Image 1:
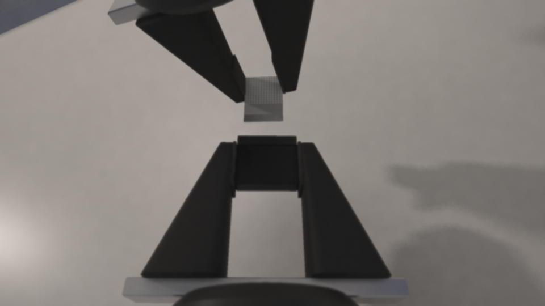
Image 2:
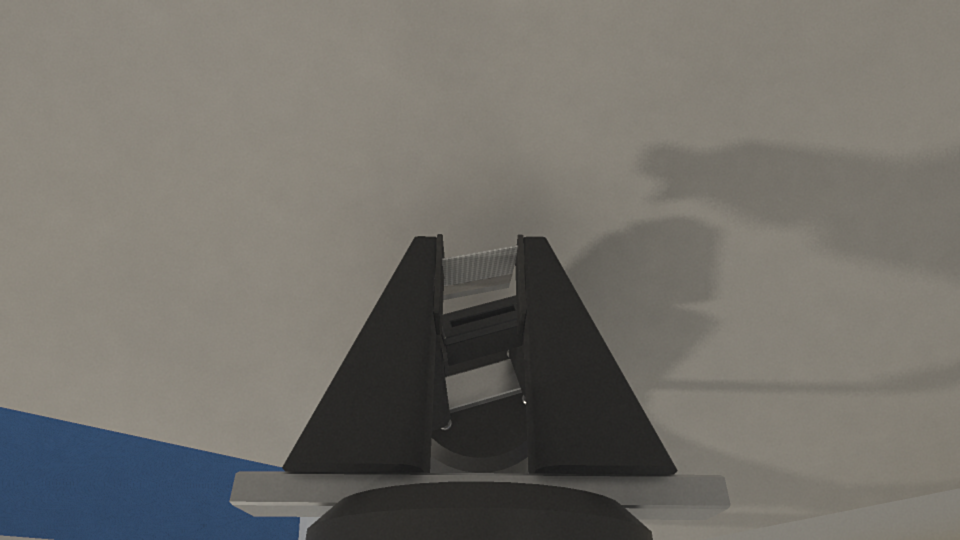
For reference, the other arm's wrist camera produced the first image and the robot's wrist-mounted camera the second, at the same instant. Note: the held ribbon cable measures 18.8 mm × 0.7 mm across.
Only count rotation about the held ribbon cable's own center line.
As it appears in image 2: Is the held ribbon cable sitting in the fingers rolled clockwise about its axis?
No

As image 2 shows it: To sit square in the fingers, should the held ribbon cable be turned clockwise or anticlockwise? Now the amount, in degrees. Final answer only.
Clockwise, 13°

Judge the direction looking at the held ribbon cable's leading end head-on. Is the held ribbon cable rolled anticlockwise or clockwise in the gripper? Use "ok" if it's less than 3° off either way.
Clockwise

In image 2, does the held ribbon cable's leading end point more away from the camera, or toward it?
Away
